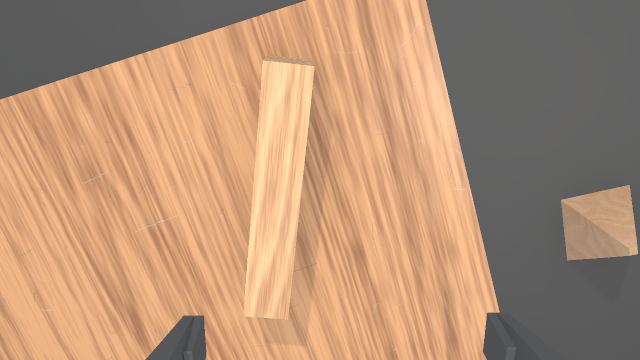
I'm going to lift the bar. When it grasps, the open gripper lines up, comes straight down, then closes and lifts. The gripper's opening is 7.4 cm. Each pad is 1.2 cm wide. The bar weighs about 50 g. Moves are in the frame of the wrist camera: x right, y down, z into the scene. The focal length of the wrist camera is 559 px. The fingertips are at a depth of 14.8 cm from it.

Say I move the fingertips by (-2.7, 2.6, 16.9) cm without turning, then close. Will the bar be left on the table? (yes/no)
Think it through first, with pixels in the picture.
Open fingertips: (218, 298) and (349, 297)
Their height above the table: 0.4 cm
Way in: clear.
The fingers overlap it by 2.3 cm from their tips.
Width at the pads: 2.2 cm
Once gripped, the pads press on it head-on.
Weight: about 50 g
Center of mass: (277, 191), 6.6 cm horizontally from the middle of where it's gripped
The pads can hold that.
Answer: no

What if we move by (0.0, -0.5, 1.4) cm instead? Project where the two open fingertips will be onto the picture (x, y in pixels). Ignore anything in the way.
(215, 303) and (470, 301)

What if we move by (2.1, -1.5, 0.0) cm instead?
(285, 279) and (564, 276)

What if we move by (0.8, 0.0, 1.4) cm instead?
(241, 321) and (497, 319)
